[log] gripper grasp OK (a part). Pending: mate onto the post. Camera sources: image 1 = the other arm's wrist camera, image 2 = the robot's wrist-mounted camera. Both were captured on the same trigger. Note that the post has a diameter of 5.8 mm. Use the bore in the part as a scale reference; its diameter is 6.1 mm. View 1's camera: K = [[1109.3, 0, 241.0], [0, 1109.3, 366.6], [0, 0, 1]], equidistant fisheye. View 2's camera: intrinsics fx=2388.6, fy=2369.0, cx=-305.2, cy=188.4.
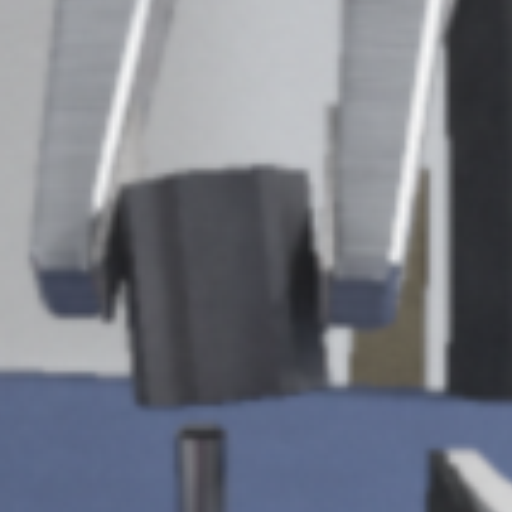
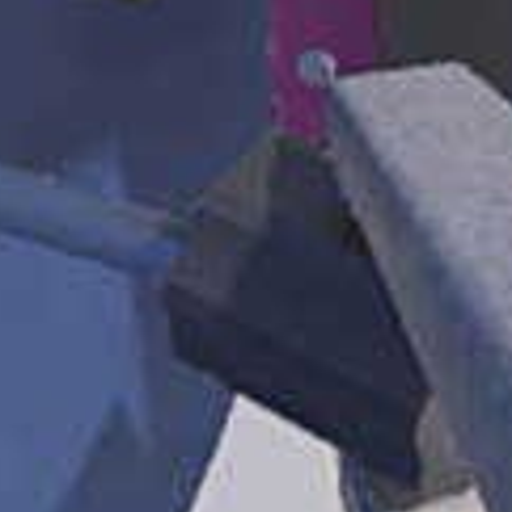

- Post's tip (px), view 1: (201, 426)
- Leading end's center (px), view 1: (232, 397)
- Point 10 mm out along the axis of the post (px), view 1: (200, 333)
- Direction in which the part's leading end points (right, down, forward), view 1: [0.10, 0.99, 0.03]
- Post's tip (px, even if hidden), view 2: (221, 266)
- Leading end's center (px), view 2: (247, 246)
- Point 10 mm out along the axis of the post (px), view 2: (332, 300)
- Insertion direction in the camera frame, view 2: [-0.73, -0.25, 0.64]
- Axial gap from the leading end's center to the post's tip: 3 mm
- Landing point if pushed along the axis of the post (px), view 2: (214, 236)
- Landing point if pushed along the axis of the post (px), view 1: (232, 424)

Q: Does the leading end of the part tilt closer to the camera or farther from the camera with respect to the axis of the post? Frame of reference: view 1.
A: Closer

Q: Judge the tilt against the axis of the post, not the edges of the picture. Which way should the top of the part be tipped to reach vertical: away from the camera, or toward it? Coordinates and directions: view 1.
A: toward

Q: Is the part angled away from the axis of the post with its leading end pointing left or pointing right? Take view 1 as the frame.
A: Right

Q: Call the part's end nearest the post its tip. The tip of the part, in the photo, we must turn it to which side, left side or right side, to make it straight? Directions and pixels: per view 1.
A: left

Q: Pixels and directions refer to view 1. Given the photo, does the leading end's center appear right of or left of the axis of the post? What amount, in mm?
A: 3 mm right

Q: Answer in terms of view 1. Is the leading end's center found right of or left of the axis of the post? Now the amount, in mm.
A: 3 mm right

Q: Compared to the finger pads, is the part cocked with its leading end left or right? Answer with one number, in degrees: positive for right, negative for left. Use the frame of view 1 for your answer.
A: 8
